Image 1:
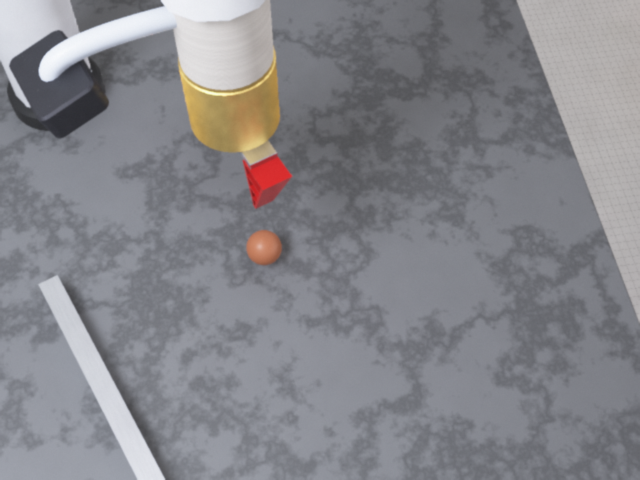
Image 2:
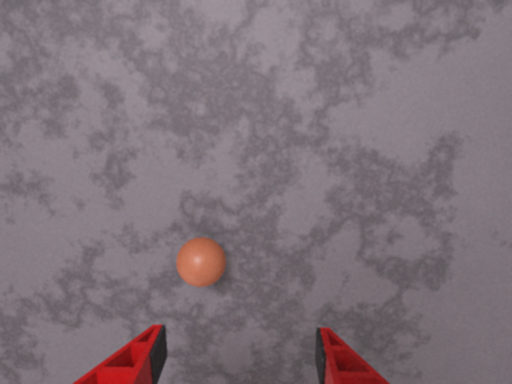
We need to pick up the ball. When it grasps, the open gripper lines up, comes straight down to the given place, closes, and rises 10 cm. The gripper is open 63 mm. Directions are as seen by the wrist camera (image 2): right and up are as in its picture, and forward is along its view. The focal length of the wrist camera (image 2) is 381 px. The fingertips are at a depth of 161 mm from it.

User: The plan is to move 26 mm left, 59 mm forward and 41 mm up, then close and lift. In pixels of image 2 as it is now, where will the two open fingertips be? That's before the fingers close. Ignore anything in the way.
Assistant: [145, 230] and [254, 231]

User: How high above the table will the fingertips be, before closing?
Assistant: 21 mm

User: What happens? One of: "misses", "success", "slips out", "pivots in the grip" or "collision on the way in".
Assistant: misses

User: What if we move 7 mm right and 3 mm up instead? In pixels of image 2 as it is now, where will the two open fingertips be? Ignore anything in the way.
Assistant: [183, 333] and [331, 335]

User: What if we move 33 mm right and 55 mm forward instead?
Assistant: [247, 303] and [359, 304]

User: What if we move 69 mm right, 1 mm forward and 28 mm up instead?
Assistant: [327, 273] and [476, 275]

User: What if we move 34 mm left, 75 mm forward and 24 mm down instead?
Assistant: [139, 332] and [241, 334]

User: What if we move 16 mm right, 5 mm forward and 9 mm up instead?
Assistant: [205, 315] and [349, 318]

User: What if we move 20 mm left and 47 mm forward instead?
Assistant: [149, 307] and [264, 308]

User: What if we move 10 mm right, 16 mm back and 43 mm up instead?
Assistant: [183, 245] and [348, 247]
